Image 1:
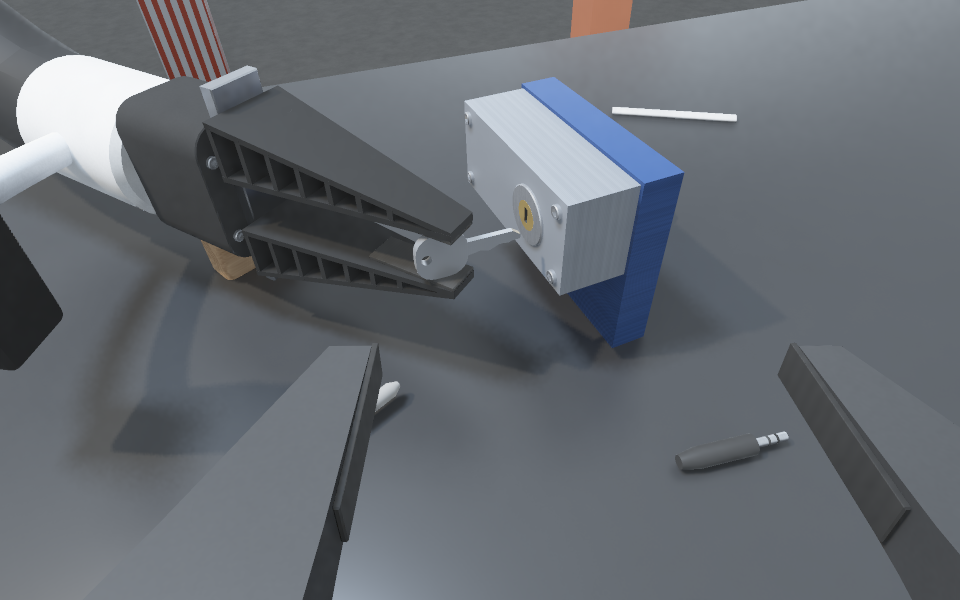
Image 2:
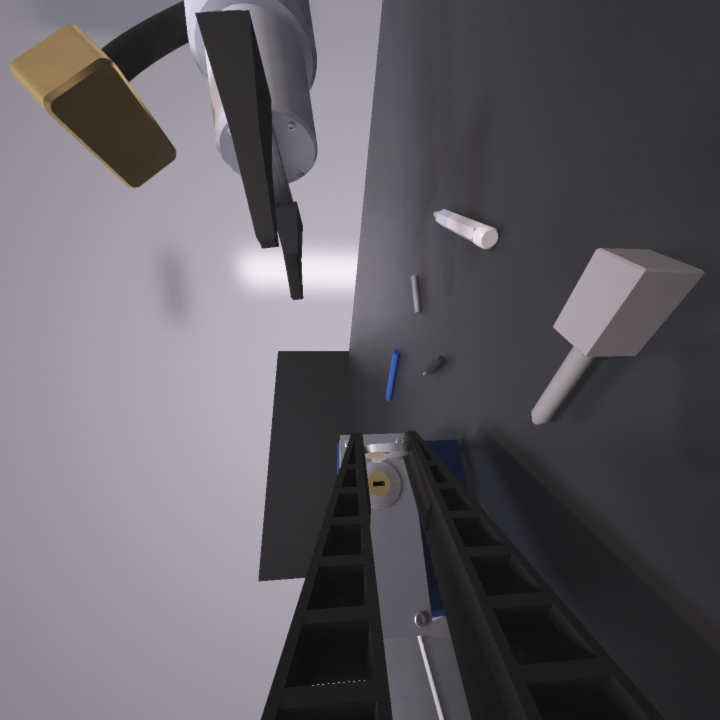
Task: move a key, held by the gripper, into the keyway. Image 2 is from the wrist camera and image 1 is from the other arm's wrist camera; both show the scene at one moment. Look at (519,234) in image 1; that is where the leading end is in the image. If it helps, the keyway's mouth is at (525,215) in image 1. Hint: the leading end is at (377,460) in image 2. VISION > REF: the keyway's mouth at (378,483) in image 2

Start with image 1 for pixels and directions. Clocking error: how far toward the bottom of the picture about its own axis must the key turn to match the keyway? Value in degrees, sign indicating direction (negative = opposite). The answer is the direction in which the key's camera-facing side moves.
0
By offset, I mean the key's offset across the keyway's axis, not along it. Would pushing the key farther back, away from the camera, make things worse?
No
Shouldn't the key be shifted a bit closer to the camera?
No
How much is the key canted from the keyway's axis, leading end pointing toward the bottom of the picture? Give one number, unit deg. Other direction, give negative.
2
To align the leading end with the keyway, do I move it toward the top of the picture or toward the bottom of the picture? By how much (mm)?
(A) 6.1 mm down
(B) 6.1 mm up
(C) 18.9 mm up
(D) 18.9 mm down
B
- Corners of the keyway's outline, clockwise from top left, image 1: (524,206), (527,210), (527,224), (524,220)
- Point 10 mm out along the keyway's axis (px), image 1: (502,222)
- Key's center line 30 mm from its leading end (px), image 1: (441,254)
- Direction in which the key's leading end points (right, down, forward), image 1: [0.93, -0.26, 0.27]
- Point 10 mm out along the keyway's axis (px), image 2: (381,481)
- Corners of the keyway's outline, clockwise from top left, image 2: (372,481), (384,481), (385,485), (373,486)
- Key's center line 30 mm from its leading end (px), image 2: (385,451)
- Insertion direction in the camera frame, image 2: [-0.08, 0.48, 0.87]
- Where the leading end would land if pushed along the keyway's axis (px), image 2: (376,463)
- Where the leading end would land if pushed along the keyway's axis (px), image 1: (538,228)
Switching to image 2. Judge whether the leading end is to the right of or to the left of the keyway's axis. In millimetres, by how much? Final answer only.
Left, 1.3 mm
